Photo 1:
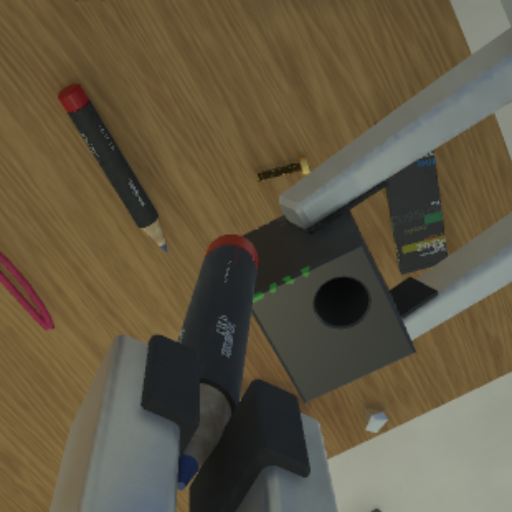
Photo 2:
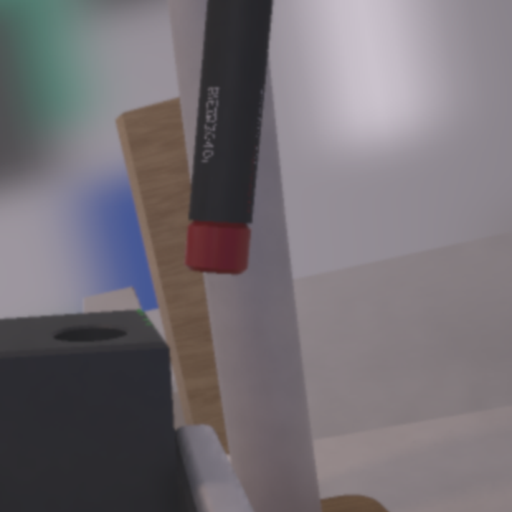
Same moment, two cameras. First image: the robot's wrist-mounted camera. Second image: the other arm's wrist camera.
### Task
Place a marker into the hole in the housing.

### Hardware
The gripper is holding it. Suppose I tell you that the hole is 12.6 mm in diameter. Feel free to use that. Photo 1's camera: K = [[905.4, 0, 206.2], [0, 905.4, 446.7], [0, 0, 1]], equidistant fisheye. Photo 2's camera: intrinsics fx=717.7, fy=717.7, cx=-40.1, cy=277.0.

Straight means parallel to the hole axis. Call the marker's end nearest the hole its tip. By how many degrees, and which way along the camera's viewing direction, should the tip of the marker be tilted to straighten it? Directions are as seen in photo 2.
4° away from the camera
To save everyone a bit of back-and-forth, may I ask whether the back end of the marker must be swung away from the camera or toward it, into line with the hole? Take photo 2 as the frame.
Toward
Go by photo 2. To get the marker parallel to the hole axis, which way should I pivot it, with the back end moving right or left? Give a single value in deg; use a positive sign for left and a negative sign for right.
8
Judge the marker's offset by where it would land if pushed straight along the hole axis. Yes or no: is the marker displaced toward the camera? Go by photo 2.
No
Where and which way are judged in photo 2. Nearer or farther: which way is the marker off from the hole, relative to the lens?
Farther
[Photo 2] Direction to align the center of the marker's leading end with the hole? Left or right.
Left
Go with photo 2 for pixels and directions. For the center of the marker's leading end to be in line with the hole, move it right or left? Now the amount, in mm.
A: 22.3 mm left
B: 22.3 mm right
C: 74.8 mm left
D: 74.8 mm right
A
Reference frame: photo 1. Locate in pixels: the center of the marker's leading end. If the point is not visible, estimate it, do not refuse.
(231, 258)
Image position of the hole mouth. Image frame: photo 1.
(342, 303)
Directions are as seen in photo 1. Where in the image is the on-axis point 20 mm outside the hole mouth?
(356, 344)
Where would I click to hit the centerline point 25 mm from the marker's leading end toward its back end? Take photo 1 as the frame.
(223, 296)
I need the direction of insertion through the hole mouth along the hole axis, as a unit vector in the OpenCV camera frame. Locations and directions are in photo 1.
[-0.02, -0.57, 0.82]
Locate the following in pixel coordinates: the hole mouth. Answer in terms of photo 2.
(89, 332)
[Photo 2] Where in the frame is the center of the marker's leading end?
(215, 271)
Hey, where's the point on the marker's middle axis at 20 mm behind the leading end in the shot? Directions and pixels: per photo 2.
(224, 164)
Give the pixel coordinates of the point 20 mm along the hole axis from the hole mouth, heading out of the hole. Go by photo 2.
(81, 216)
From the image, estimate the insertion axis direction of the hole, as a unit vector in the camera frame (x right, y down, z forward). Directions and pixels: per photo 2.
[0.09, 0.99, 0.12]
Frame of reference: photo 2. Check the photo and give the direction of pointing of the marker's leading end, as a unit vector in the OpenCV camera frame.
[-0.06, 0.99, 0.10]
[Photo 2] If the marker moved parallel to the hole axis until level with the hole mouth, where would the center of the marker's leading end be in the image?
(216, 306)
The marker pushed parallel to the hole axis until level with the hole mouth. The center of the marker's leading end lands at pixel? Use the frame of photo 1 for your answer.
(230, 246)
